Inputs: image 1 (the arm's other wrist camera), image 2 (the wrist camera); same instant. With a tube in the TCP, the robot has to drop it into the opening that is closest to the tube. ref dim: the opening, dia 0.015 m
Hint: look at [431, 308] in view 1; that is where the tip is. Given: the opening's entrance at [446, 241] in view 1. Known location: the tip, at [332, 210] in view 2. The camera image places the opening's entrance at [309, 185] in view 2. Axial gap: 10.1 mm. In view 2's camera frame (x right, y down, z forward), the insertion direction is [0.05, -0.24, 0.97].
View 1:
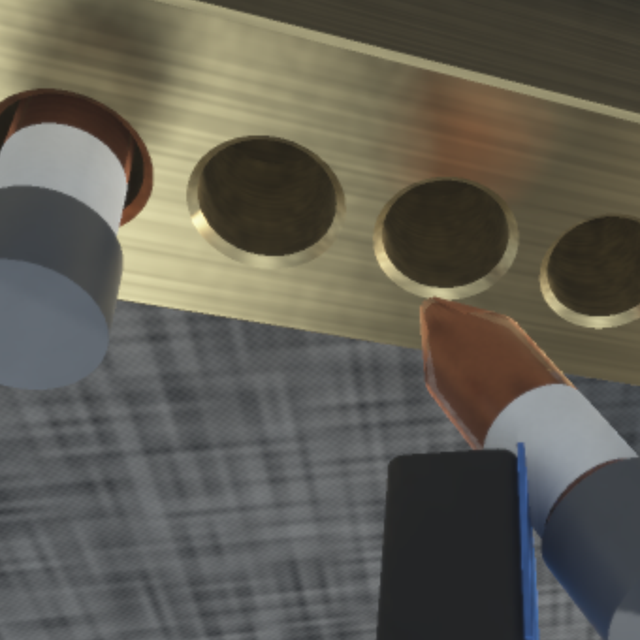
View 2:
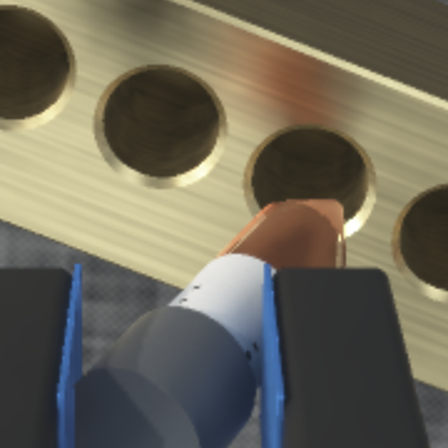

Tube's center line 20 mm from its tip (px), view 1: [515, 408]
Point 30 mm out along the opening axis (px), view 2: [307, 314]

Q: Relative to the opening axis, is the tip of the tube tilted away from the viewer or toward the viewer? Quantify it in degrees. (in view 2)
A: 1° away

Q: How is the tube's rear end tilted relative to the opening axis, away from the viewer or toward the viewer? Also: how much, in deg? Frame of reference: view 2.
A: 1° toward
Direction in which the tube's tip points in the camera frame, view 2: [0.42, -0.20, 0.89]
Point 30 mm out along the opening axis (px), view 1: [468, 408]

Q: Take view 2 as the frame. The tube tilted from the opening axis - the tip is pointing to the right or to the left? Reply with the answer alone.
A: Right

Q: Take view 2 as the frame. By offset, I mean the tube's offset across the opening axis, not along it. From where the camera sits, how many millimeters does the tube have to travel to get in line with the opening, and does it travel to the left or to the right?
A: 2.8 mm, to the left

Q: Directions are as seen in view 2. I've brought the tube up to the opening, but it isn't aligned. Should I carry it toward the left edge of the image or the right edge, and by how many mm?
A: The left edge, 2.8 mm
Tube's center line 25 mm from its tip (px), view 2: [245, 309]

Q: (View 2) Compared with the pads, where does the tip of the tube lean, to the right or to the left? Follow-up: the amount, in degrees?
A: 27° right
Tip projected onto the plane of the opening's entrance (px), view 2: [331, 172]
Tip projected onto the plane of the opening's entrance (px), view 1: [426, 257]

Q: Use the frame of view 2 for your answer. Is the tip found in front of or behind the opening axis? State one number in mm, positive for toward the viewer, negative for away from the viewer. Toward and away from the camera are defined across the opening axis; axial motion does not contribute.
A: 1.9

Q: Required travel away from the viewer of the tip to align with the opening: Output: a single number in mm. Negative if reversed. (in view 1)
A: -2.1
